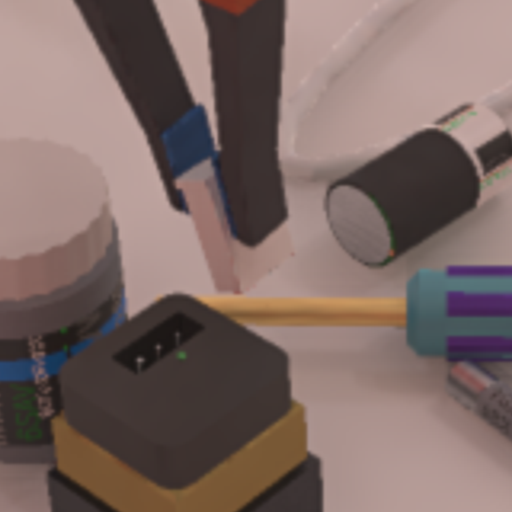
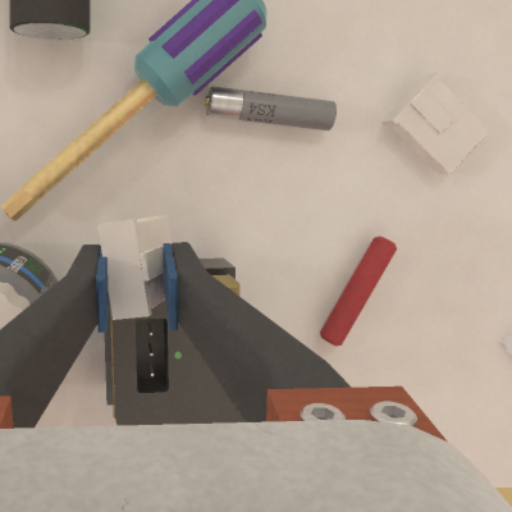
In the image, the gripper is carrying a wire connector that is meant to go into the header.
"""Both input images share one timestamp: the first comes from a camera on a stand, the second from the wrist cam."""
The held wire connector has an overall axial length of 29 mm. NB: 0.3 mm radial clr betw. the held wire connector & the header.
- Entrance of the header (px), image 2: (152, 356)
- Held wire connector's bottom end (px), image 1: (256, 272)
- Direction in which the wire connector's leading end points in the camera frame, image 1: [0.31, 0.89, 0.34]
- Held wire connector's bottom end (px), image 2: (158, 254)
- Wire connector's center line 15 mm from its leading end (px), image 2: (141, 261)
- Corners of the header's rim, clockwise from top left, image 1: (109, 357), (178, 310), (206, 327), (137, 375)
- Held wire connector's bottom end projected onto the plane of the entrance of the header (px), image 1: (257, 283)
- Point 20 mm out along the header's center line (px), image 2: (158, 380)
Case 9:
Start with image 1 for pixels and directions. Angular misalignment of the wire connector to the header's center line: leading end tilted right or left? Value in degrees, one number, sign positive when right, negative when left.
13.2
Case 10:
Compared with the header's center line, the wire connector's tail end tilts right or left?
Left
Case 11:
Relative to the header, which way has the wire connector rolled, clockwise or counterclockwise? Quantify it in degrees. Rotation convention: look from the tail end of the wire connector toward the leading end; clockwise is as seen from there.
8.2° counterclockwise
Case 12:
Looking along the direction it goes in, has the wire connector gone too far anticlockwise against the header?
Yes
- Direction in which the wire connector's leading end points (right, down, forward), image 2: [0.31, -0.09, 0.95]
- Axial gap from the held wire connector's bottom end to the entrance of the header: 3 mm
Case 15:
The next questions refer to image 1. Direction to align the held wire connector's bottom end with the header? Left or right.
Left
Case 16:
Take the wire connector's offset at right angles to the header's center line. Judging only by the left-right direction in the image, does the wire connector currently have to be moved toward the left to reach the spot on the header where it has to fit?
Yes
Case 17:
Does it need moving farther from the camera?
No.
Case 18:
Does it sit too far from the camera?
Yes.
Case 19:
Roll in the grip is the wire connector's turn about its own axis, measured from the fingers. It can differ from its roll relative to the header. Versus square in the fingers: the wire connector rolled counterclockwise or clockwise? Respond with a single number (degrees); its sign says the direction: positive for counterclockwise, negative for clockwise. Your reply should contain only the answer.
8.3
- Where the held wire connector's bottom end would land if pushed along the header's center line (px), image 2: (158, 252)
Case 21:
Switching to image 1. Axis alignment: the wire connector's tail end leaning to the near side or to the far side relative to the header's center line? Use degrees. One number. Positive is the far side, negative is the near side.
17.1
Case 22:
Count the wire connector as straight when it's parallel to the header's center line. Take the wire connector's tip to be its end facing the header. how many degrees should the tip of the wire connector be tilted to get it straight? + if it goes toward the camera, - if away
-17.1°
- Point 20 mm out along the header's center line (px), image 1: (151, 272)
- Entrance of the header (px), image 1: (158, 342)
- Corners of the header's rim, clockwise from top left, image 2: (135, 319), (167, 318), (168, 391), (137, 393)
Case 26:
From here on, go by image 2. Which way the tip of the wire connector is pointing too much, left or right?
It points too much to the right.
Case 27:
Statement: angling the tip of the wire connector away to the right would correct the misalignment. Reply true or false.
false
